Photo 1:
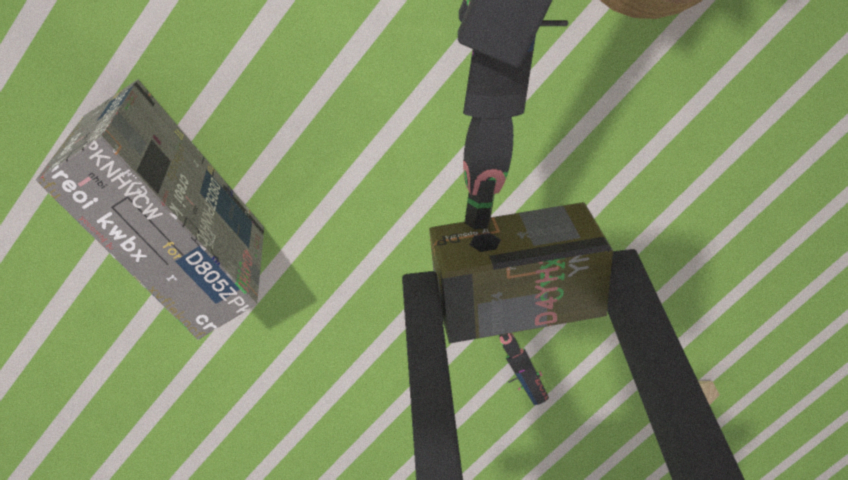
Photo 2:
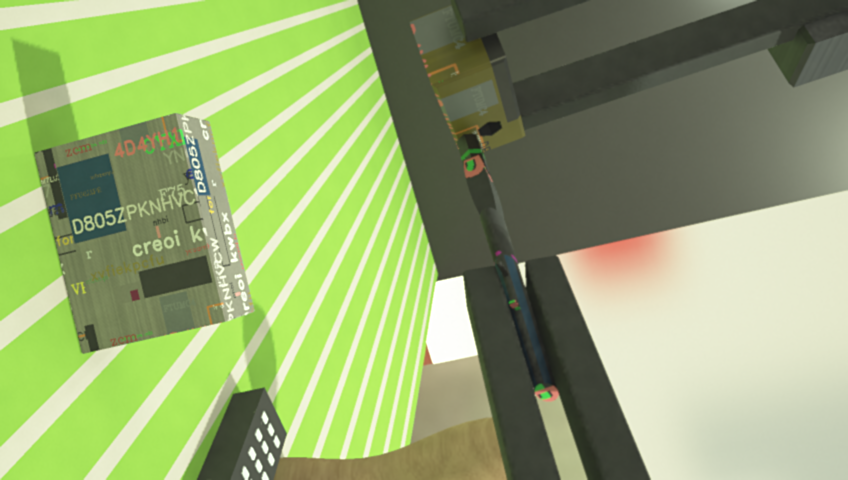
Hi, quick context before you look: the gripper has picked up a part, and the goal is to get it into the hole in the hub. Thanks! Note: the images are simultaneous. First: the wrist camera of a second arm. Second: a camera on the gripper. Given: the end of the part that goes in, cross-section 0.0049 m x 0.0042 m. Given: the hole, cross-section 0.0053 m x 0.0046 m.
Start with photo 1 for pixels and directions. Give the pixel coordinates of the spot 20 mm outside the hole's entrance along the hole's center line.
[480, 140]
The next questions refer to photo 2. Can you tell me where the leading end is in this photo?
[467, 140]
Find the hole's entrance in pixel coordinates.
[490, 128]
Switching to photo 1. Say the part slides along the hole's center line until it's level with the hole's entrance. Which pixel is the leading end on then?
[477, 225]
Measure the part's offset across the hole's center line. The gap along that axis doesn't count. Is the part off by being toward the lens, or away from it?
Away from the lens, 5.0 mm.
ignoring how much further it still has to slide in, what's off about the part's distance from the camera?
it's too far
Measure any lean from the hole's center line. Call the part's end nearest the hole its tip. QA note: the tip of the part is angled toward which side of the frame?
Left
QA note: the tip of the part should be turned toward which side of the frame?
Right
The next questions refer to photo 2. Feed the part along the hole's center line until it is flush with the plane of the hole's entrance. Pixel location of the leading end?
[466, 138]
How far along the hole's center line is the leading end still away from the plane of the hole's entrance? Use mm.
0.6 mm
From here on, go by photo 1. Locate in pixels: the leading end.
[477, 222]
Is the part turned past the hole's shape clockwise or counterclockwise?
counterclockwise
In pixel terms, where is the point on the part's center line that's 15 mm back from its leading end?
[488, 147]
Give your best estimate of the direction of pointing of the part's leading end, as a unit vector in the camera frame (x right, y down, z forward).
[-0.08, 0.82, 0.57]
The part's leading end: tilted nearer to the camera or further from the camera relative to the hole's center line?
Nearer
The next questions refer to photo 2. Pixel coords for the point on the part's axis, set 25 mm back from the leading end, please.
[498, 238]
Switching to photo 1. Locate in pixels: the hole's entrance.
[485, 242]
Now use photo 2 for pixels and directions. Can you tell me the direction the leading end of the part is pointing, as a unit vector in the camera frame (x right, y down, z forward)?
[-0.19, -0.80, 0.57]
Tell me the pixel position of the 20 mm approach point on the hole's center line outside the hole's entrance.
[521, 212]
